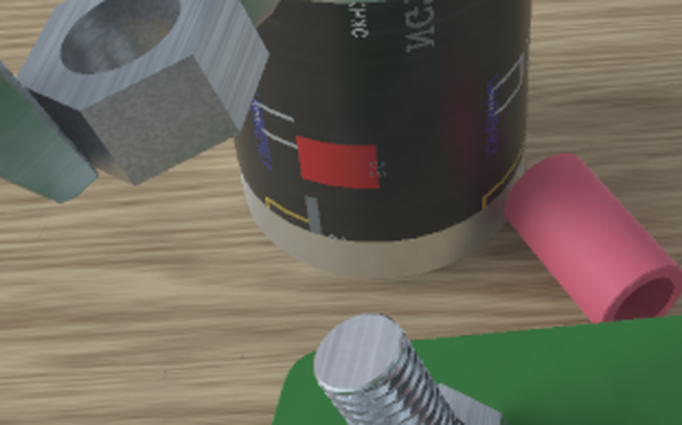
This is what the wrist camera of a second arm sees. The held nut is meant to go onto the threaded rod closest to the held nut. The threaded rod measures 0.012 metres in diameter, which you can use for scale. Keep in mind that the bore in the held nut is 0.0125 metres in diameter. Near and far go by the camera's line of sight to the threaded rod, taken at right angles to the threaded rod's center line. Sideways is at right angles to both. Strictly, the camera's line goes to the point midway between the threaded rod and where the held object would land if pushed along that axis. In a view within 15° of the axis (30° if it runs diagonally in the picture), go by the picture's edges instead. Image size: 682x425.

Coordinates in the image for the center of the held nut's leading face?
(170, 106)
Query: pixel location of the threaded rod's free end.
(356, 350)
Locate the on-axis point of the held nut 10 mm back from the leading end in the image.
(121, 30)
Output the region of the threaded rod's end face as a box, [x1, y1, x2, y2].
[312, 311, 401, 391]
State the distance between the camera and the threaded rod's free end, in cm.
14.7 cm
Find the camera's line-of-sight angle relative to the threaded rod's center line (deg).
45
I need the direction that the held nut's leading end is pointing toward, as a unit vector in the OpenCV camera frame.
[0.30, 0.65, 0.70]
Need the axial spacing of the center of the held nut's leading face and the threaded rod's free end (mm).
38
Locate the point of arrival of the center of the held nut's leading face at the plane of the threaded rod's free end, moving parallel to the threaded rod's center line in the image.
(330, 336)
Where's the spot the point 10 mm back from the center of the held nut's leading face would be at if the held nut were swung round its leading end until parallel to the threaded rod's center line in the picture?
(117, 30)
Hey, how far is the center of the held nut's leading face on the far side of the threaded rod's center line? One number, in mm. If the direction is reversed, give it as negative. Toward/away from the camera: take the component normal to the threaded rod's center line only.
5
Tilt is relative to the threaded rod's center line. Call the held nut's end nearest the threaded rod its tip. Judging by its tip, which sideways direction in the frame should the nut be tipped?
Right
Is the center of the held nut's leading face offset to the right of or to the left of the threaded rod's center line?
Left
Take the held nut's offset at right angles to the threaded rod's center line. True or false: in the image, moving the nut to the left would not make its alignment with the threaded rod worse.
False
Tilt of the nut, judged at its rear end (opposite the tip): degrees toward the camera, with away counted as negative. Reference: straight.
2°
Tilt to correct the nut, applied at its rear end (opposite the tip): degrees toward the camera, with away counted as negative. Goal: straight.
-2°
